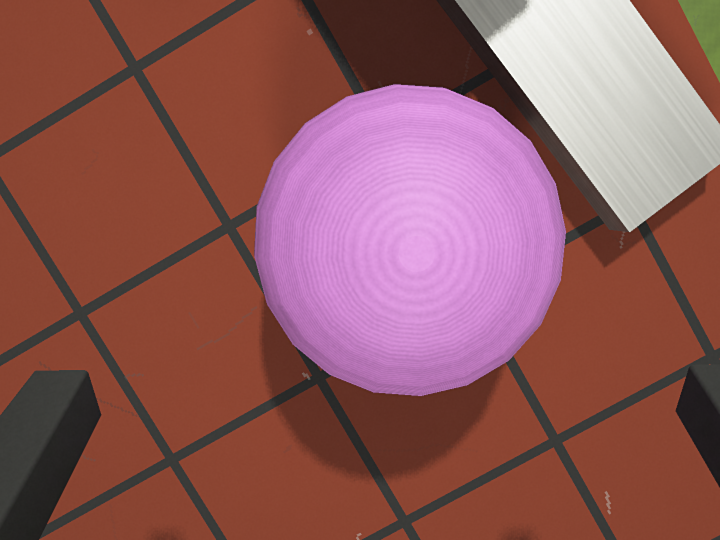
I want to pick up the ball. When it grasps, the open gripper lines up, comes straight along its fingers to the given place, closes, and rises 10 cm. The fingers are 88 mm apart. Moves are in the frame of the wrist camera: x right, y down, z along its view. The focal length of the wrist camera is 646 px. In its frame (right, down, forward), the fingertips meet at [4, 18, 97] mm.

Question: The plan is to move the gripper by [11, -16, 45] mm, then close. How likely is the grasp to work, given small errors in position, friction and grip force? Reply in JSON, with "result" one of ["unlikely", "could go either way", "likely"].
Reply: {"result": "likely"}

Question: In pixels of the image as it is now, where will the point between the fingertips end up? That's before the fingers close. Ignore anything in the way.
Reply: [429, 278]

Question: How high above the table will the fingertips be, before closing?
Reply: 41 mm

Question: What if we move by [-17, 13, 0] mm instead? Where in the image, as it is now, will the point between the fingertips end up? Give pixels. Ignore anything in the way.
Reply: [270, 479]

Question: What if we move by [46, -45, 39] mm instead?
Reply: [599, 145]

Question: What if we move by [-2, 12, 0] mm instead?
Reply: [371, 469]

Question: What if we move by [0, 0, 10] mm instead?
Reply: [383, 380]

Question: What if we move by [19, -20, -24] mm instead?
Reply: [562, 254]

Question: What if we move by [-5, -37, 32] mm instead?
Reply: [356, 176]
